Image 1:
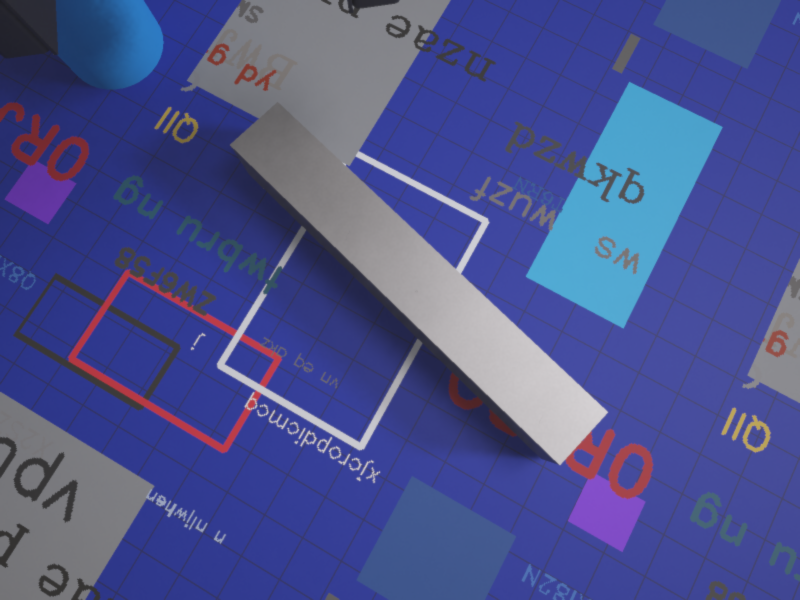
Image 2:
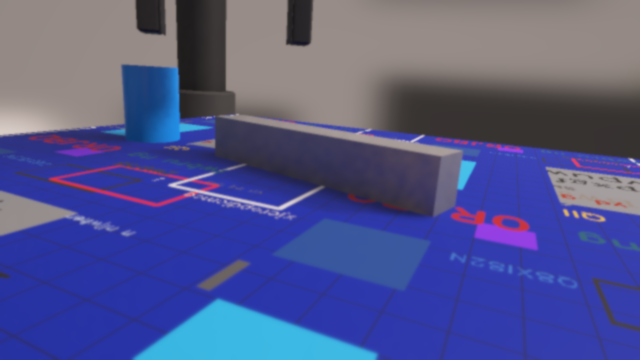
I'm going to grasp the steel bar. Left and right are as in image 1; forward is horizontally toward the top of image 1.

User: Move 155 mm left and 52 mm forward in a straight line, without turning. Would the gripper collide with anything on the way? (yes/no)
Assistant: no
